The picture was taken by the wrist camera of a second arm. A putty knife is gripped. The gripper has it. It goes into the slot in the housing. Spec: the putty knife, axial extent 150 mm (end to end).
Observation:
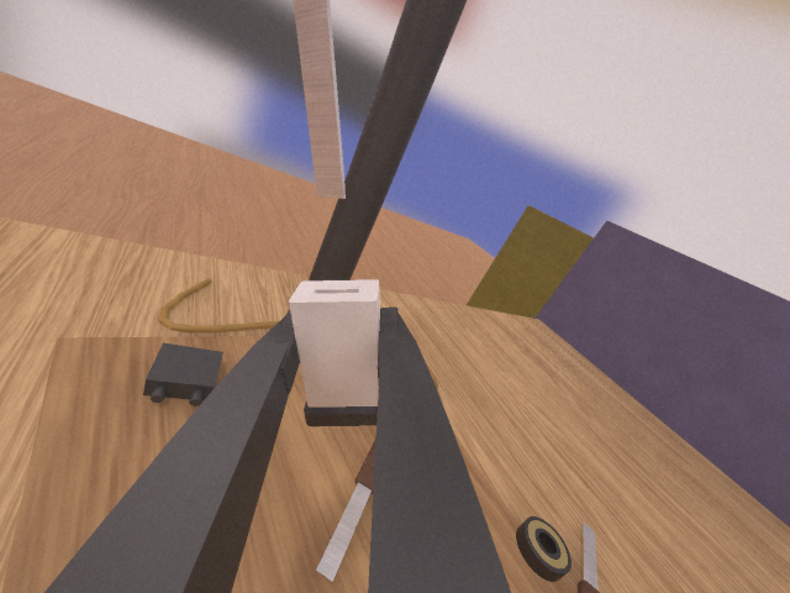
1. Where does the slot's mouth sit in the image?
(336, 290)

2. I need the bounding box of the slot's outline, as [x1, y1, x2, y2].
[313, 287, 358, 292]

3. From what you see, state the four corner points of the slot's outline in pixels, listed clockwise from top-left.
(316, 288), (358, 287), (357, 292), (313, 292)

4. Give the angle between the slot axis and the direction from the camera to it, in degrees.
65

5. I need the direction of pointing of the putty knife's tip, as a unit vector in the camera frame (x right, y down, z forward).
[0.02, 0.90, 0.44]

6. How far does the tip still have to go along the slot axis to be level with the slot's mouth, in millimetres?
22.0 mm

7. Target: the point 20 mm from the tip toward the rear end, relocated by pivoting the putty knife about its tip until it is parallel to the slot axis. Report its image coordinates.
(324, 128)

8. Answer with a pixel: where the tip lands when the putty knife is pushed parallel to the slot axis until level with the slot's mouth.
(337, 260)

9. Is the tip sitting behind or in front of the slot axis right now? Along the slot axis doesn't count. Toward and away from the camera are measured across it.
behind

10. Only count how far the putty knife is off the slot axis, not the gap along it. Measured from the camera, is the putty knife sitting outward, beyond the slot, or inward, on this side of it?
Outward

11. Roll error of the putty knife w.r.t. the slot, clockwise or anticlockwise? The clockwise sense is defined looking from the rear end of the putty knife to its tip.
clockwise
